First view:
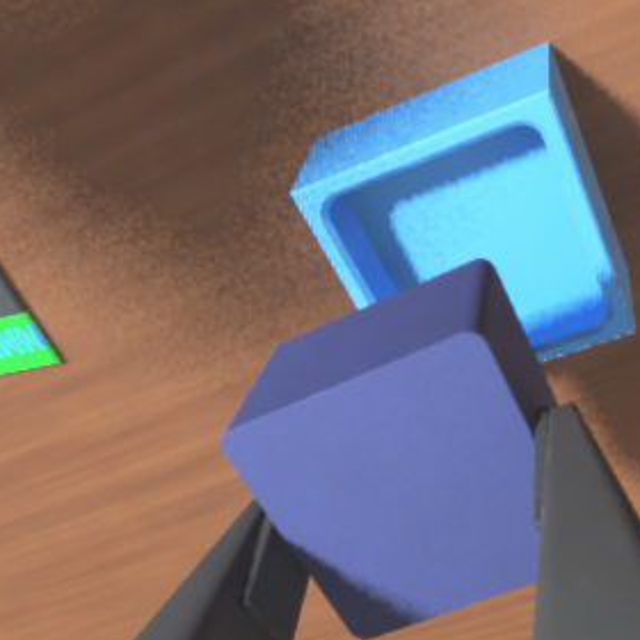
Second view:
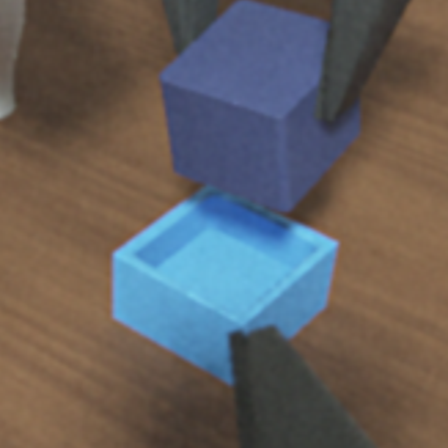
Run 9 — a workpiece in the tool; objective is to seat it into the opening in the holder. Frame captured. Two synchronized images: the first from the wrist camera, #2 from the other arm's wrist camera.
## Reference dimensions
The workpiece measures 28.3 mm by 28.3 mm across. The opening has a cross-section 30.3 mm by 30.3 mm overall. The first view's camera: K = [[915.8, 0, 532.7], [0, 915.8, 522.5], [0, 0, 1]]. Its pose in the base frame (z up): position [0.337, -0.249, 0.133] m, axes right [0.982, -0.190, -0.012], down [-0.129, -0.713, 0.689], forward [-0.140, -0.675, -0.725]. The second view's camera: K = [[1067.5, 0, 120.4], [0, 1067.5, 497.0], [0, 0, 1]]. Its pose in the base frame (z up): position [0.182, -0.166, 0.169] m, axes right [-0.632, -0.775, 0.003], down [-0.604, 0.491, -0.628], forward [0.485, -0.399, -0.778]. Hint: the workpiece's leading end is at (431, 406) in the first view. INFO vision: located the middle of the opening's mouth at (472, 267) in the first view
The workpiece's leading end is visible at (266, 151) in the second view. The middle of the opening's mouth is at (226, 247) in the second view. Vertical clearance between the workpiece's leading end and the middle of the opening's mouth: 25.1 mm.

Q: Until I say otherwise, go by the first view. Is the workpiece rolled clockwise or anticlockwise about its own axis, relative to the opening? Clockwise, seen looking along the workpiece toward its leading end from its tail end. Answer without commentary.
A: Anticlockwise
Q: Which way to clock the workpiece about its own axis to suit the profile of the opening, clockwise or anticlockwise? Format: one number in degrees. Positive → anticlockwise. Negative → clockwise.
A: -2.2
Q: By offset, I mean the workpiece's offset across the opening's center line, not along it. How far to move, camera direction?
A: 6 mm toward the camera.
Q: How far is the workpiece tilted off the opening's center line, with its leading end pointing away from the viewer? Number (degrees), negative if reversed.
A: +10.3
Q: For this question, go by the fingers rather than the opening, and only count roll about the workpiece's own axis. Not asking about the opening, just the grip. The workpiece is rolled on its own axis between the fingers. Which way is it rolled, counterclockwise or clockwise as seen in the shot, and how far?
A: Counterclockwise, 2.6°
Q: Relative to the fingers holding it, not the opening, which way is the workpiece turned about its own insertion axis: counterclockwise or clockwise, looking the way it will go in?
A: Counterclockwise
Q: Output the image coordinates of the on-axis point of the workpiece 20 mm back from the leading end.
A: (414, 492)
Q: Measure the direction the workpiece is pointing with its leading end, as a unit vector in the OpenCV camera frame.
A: [0.00, -0.55, 0.84]
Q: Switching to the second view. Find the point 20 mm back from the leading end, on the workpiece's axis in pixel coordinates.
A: (260, 64)
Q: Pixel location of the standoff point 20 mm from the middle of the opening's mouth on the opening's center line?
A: (233, 170)
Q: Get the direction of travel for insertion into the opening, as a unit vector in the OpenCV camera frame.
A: [0.00, 0.63, 0.78]
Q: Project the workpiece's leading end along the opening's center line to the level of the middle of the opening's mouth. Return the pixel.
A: (253, 250)
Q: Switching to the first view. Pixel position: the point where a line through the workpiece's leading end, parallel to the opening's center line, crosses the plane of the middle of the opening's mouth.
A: (448, 300)
